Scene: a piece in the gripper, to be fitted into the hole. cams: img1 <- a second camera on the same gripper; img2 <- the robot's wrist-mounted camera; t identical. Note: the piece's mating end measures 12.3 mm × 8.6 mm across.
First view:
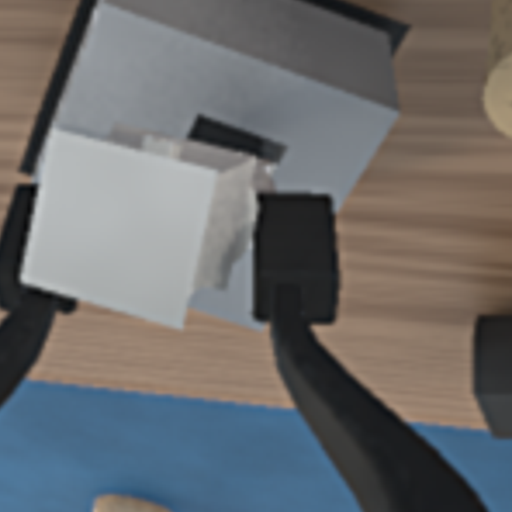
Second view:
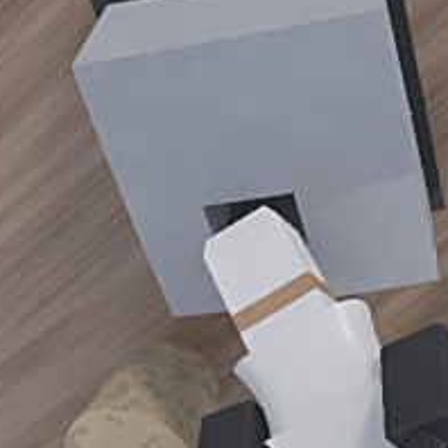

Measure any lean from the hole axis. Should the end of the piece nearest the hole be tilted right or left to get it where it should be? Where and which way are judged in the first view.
left

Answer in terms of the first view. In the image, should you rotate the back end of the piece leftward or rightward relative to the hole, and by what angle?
Rightward, 12°

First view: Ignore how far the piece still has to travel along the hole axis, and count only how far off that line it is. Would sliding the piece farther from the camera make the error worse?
Yes

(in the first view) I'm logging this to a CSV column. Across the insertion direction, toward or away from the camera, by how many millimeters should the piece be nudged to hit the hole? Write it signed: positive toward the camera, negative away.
2.0

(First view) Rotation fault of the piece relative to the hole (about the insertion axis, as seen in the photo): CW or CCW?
CCW

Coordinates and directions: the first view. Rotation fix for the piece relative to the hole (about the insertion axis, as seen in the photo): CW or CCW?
CW

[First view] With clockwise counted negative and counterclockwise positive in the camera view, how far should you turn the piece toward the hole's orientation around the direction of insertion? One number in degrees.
-14°

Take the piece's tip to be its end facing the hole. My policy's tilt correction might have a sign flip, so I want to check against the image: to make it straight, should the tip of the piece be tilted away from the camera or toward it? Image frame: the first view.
The tip should be tilted toward the camera.

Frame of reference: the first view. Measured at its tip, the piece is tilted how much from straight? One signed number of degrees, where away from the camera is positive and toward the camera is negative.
+32°

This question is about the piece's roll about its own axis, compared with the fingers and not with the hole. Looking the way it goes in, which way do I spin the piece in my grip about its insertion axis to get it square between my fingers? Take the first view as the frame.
Counterclockwise
